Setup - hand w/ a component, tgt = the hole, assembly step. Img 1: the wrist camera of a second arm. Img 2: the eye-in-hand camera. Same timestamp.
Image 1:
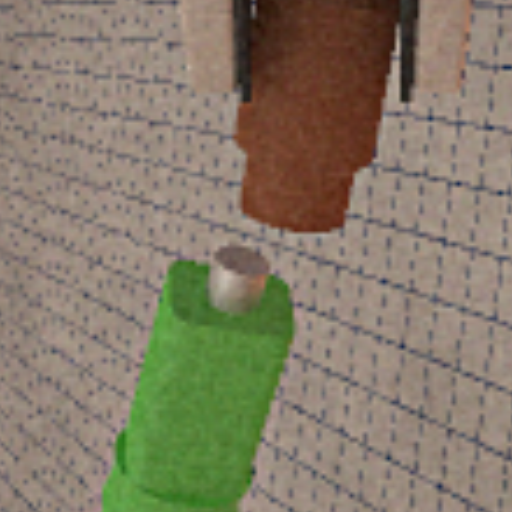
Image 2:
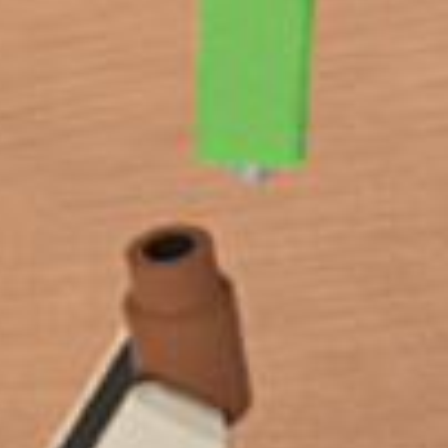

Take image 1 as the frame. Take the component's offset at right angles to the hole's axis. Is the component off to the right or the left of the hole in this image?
The left
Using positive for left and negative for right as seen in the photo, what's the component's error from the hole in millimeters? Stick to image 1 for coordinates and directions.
+4 mm
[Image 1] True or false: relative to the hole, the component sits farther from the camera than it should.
True
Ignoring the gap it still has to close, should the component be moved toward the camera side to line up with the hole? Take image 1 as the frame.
Yes
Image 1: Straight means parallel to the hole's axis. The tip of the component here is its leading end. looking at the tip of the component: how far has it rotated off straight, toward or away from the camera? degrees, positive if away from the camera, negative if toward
-9°
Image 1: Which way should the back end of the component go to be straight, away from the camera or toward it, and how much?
Toward the camera, 9 degrees.
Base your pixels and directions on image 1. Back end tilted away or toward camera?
away
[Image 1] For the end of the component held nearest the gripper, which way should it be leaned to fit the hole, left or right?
right
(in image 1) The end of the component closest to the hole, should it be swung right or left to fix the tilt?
It should be swung left.
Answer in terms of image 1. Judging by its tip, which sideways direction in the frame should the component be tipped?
Left
